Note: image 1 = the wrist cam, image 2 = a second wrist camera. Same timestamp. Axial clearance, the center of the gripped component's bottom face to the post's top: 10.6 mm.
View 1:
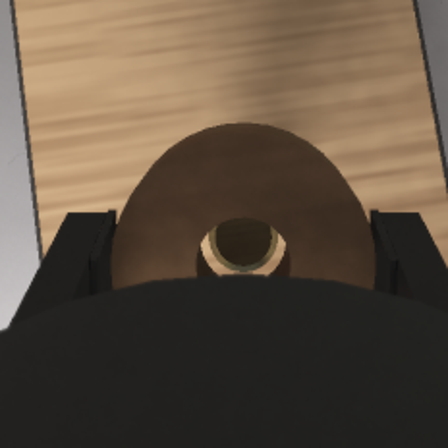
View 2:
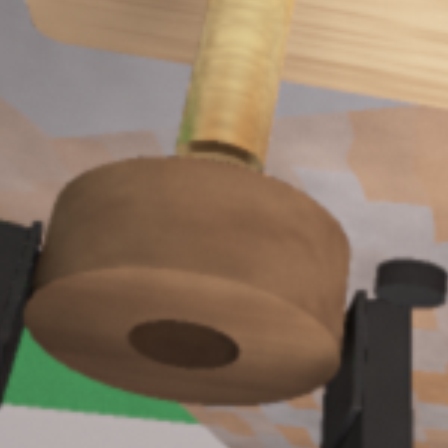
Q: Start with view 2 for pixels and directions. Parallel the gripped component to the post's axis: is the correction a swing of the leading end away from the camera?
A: No
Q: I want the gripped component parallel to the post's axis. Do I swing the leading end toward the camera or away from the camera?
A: Toward
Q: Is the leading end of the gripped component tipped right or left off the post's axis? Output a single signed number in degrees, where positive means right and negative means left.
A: -1
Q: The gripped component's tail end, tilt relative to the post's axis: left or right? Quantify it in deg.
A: 1 degree right
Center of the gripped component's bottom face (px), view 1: (243, 240)
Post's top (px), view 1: (243, 236)
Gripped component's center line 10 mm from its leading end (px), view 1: (243, 255)
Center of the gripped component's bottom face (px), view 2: (203, 240)
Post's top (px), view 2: (217, 168)
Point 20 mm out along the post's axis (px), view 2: (190, 307)
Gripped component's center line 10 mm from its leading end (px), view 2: (190, 307)
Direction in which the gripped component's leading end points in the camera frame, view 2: [0.08, -0.84, 0.54]
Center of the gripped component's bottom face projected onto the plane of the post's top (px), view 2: (217, 168)
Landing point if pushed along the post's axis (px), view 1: (243, 236)
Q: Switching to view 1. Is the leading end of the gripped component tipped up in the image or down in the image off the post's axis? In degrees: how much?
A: 9 degrees up
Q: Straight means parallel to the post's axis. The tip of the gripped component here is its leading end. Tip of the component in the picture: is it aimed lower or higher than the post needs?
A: higher
